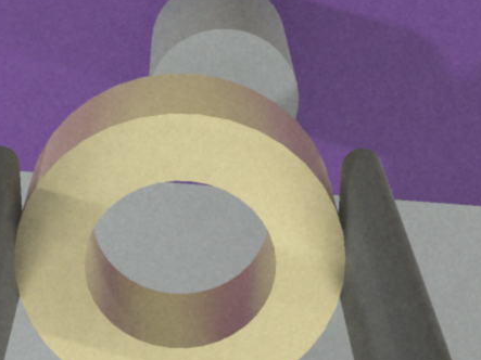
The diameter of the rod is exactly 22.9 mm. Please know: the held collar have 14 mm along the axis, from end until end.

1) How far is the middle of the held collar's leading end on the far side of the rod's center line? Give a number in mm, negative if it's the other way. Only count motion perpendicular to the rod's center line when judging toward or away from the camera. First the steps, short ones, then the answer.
Leading end at [180, 217], rod at [223, 101]
Gap along the axis ≈ 26.9 mm
Pushed straight on, it lands at [181, 139]
Its miss has a component of 36.4 px to the far side
Scale that way ≈ 6.1 px/mm
Offset = 36.4 / 6.1 = 6.0 mm
Answer: 6.0
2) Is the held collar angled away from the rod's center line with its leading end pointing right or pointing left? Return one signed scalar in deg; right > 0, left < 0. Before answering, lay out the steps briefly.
Leading end at [180, 217]
10 mm back along its center line: [180, 252]
If it were straight, that would be at [180, 252]
The difference has a component of 0.0 px left
At about 7.89 px/mm, that's 0.0 / 7.89 = 0.0 mm
Its rear end leans asin(0.0 / 10) = 0° that way
Answer: 0
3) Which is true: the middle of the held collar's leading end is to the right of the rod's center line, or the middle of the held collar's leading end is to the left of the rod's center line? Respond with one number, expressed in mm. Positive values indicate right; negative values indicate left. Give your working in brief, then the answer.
Leading end at [180, 217], rod at [223, 101]
Gap along the axis ≈ 26.9 mm
Pushed straight on, it lands at [181, 139]
Its miss has a component of 43.1 px left
Scale that way ≈ 6.56 px/mm
Offset = 43.1 / 6.56 = 6.6 mm
Answer: -6.6
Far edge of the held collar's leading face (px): [186, 345]
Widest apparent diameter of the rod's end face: 151 px
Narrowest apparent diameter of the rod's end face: 140 px
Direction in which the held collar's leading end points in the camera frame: [-0.02, -0.46, 0.89]
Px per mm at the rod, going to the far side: 6.2
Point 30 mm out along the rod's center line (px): [229, 184]
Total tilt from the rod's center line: 0 degrees
